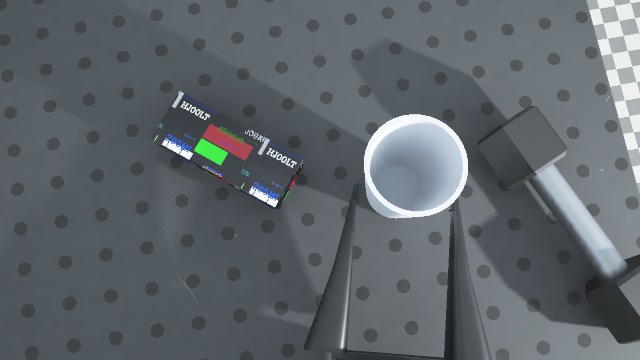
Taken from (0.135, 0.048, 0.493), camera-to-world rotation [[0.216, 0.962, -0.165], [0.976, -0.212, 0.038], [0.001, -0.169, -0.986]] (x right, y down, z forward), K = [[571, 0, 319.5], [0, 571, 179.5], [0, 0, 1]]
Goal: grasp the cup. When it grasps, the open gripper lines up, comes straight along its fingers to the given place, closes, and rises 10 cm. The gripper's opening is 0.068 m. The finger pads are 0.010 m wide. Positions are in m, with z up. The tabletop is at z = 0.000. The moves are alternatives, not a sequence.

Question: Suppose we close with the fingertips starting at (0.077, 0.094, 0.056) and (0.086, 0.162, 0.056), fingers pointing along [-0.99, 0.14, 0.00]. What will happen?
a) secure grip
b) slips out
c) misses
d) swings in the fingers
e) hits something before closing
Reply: a

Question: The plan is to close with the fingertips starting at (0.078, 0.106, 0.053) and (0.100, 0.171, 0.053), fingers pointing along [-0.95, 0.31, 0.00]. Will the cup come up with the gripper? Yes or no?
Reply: No

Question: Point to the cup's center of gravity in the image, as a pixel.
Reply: (403, 179)

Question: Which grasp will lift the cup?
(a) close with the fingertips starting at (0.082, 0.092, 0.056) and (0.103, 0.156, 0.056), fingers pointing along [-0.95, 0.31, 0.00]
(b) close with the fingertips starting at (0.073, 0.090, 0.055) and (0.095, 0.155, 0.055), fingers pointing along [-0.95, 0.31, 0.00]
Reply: (b)

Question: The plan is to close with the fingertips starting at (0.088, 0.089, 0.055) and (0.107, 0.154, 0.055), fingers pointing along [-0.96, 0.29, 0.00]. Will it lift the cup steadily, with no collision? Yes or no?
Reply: No
